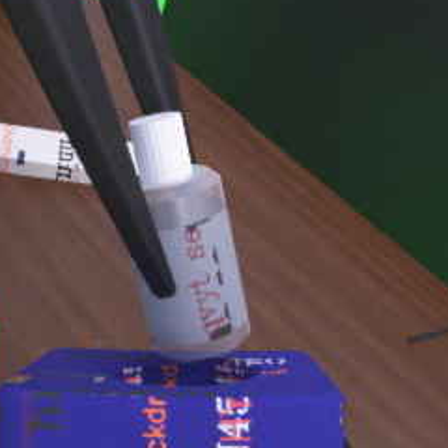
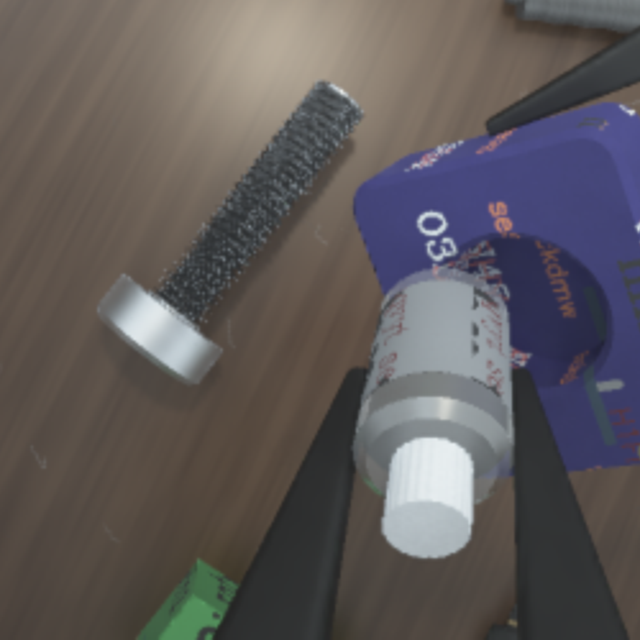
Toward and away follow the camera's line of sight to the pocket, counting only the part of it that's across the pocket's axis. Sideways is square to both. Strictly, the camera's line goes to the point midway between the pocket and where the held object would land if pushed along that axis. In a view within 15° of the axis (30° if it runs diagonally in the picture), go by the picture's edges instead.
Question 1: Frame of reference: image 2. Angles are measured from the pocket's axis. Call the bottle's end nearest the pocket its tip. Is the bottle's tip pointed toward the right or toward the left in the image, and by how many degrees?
Toward the left, 20°
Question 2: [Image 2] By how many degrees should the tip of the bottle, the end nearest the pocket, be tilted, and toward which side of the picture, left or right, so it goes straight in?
20° to the right
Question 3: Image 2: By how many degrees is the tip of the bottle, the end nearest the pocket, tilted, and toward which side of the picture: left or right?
20° to the left
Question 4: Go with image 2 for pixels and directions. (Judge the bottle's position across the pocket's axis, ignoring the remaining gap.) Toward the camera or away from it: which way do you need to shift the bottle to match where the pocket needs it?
Toward
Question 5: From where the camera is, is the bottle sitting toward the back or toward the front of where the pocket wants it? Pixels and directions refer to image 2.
back
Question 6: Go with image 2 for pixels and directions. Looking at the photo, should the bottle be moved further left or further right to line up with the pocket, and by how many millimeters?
Further right, 9.7 mm
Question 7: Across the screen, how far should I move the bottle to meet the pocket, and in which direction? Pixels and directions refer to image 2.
9.7 mm to the right
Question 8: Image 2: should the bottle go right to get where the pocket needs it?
yes
